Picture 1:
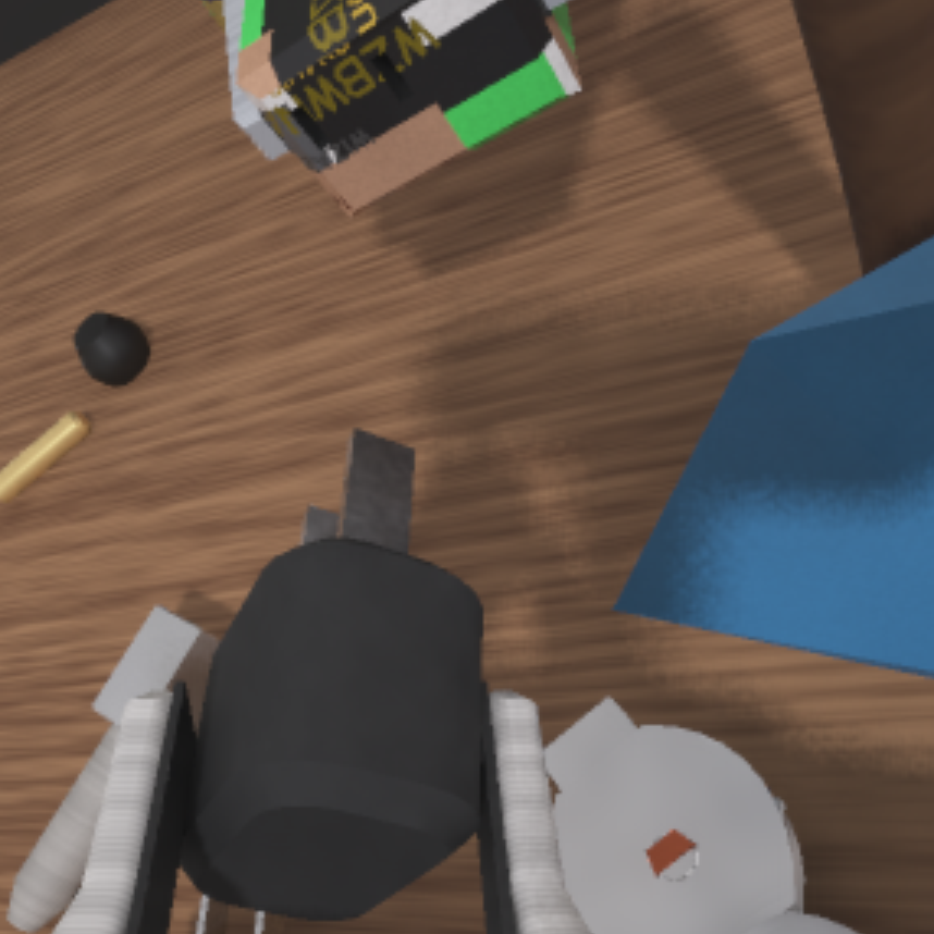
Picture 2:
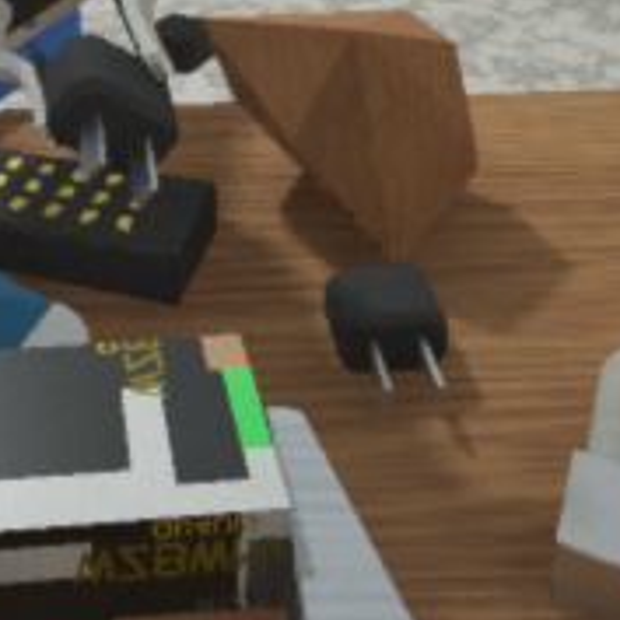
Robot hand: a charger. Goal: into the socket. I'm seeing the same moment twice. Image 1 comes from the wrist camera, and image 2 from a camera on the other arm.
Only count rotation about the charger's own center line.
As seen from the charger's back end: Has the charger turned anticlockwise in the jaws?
No

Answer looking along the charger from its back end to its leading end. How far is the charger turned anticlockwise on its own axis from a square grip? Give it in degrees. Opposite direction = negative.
-22.9

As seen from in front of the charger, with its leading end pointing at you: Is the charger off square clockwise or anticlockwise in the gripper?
Anticlockwise

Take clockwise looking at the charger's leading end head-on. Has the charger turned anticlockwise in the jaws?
Yes
